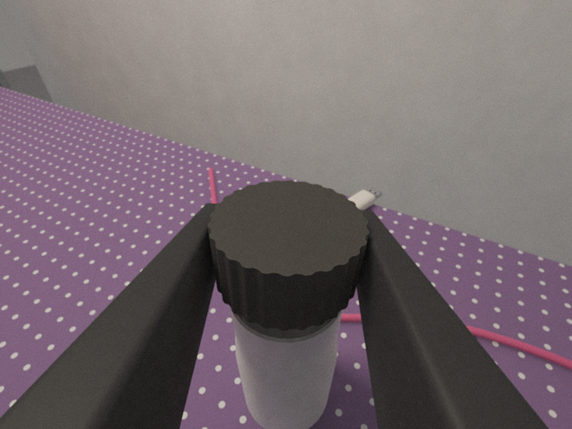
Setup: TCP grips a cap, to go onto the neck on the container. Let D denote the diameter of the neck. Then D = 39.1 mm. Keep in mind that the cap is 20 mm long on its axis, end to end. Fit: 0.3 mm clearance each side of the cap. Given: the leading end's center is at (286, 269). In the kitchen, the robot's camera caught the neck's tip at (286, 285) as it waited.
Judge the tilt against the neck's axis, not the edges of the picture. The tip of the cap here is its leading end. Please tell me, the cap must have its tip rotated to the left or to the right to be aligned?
To the right.

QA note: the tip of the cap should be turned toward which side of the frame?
Right

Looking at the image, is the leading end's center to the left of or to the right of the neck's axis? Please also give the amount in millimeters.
0 mm

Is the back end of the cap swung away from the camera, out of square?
Yes

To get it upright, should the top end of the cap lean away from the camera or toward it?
toward

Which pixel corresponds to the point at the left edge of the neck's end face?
(230, 285)

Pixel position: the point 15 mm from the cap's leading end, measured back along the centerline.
(288, 232)

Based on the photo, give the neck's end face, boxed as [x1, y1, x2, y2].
[230, 245, 342, 338]

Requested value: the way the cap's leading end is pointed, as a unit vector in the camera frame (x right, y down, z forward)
[-0.03, 0.82, 0.57]

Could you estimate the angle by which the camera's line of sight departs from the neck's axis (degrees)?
37

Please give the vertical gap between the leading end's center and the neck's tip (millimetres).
8

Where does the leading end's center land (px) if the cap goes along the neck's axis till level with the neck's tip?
(286, 285)

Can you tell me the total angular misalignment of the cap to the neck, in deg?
5
